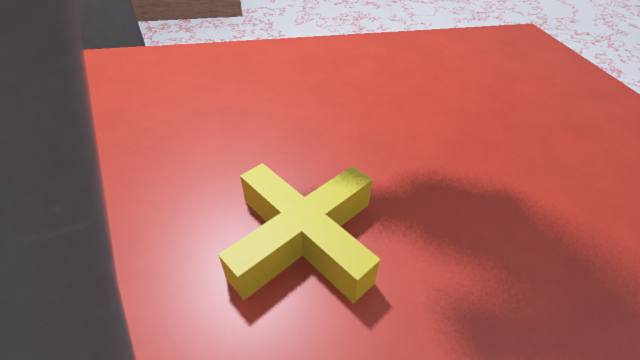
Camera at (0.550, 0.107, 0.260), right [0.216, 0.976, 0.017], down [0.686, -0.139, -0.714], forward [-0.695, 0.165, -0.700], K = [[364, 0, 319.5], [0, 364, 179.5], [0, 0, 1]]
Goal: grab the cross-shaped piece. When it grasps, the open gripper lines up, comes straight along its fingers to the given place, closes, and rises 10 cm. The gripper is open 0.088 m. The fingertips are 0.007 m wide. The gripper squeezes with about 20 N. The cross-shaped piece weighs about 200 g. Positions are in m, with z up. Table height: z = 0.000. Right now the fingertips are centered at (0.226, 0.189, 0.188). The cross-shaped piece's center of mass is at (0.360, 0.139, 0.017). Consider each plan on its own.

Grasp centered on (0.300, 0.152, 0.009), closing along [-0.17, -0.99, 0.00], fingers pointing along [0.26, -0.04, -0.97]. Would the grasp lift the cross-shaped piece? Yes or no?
No

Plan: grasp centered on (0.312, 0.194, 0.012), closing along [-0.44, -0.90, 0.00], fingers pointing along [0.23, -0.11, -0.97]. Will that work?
No

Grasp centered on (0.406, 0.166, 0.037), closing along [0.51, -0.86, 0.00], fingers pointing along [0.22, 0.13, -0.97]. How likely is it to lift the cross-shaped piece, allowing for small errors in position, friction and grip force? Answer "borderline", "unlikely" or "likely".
unlikely

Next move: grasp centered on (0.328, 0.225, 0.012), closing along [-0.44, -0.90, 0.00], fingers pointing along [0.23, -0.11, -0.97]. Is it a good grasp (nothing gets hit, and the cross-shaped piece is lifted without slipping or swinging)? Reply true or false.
false

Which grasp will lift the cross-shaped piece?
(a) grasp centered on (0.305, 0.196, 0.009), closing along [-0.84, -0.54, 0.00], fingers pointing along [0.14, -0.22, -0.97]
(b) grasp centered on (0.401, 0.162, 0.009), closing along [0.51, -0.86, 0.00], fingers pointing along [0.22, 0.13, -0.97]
(b)

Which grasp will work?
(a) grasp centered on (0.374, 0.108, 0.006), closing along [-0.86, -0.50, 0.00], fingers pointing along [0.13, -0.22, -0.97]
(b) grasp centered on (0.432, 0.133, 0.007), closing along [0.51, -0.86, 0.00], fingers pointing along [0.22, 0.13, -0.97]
(a)

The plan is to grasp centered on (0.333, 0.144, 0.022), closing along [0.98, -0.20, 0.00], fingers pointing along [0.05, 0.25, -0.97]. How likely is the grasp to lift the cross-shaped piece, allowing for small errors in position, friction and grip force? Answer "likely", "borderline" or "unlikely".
unlikely

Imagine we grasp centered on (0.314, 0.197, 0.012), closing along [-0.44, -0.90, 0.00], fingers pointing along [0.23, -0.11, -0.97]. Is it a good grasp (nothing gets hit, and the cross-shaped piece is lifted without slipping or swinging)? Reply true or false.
false

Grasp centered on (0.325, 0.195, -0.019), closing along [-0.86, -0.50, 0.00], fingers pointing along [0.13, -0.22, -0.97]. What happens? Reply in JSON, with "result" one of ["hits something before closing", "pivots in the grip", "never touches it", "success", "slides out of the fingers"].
{"result": "hits something before closing"}
